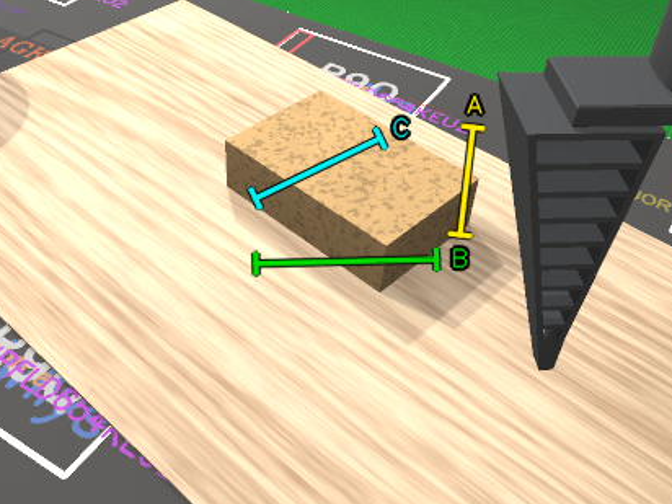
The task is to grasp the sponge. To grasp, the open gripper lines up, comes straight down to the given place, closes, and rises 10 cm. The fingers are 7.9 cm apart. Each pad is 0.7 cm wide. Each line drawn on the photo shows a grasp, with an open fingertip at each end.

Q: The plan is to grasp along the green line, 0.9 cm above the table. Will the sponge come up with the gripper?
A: No.
